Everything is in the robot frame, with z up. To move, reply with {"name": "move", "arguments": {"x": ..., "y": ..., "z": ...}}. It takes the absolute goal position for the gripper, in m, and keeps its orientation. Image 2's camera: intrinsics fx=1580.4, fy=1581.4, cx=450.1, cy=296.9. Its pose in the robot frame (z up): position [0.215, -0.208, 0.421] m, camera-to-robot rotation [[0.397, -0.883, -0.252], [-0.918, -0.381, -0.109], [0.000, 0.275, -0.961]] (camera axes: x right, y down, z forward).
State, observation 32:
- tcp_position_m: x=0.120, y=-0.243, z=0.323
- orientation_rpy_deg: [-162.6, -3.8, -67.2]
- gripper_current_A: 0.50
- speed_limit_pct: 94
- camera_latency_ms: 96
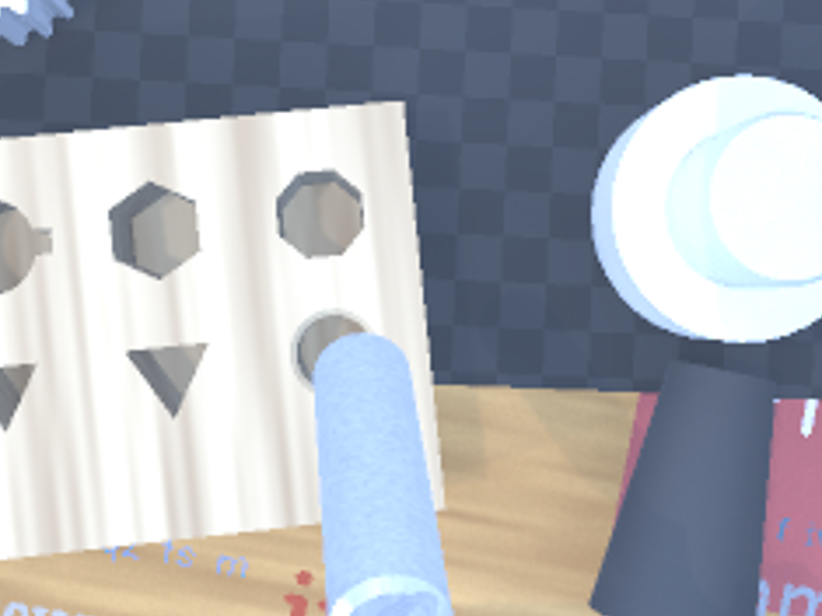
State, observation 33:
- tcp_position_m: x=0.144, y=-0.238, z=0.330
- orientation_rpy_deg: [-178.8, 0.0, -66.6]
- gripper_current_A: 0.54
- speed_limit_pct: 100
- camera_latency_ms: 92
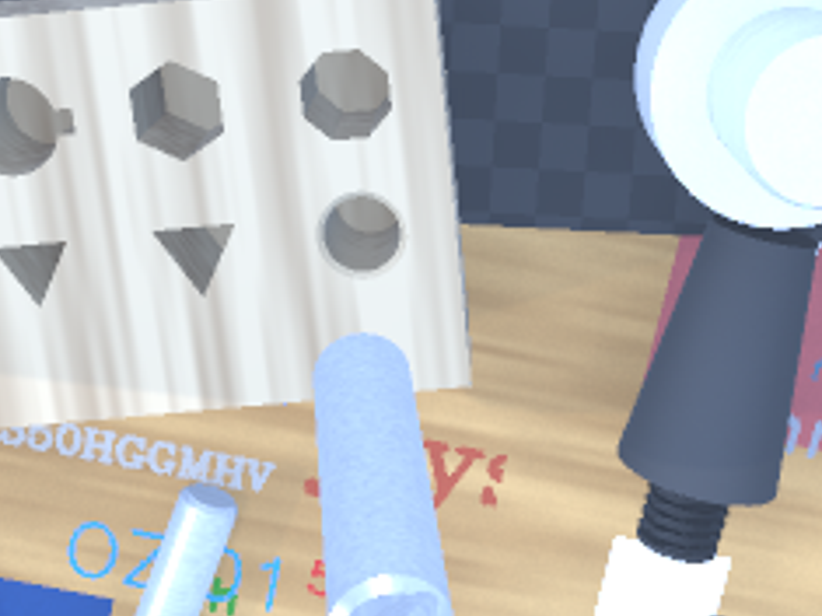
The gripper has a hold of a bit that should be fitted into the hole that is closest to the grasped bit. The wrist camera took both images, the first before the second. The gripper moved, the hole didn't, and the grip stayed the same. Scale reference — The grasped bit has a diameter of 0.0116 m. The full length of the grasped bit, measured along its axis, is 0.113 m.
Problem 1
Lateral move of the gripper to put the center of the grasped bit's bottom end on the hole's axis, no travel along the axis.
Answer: {"name": "move", "arguments": {"x": 0.143, "y": -0.235, "z": 0.330}}

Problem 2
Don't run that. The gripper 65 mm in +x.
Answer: {"name": "move", "arguments": {"x": 0.209, "y": -0.238, "z": 0.330}}

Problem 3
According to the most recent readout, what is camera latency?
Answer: 92 ms

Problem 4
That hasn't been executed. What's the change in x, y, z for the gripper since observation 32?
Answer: x=0.024, y=0.005, z=0.007

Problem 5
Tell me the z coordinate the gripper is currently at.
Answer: 0.330 m
